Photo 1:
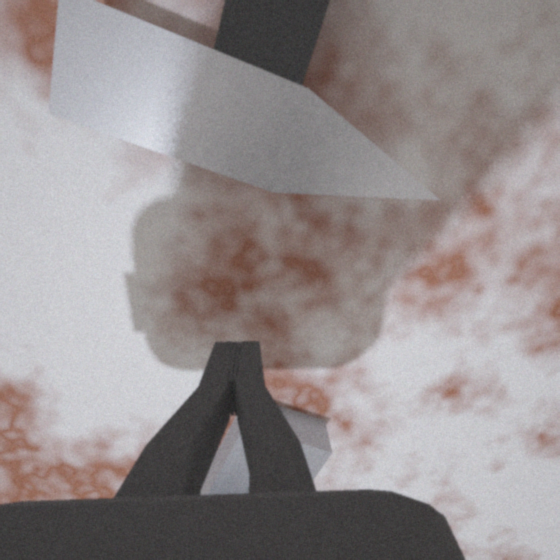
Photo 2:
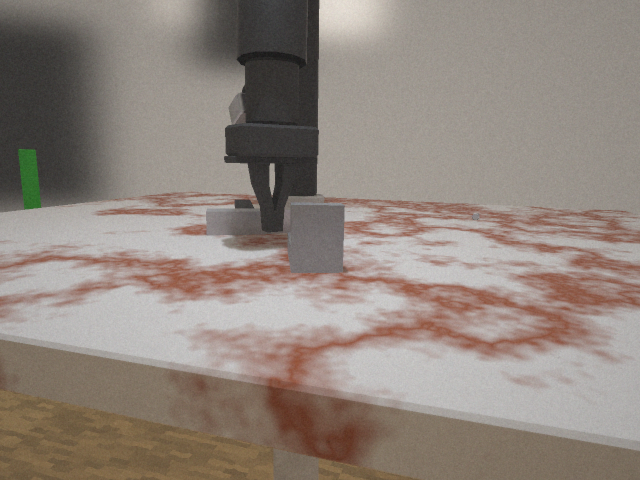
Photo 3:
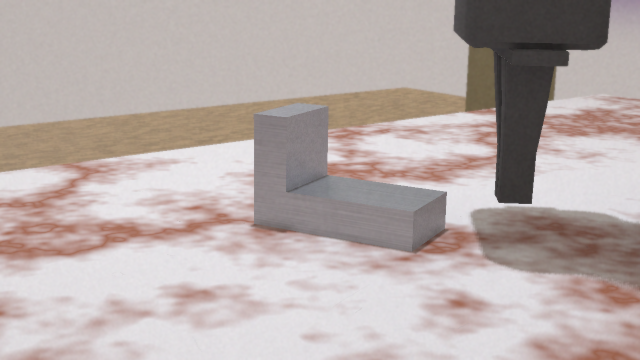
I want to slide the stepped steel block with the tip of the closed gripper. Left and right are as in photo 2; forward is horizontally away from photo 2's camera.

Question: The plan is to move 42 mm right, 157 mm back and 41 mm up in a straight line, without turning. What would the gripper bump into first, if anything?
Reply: The stepped steel block
